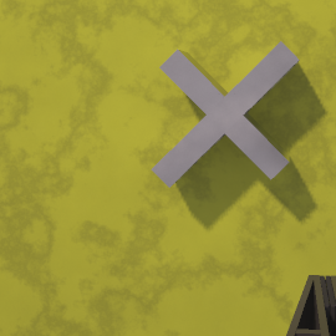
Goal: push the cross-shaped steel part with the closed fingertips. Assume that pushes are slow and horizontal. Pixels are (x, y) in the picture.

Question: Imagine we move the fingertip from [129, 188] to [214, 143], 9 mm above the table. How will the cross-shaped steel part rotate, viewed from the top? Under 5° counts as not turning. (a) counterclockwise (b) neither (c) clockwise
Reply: a
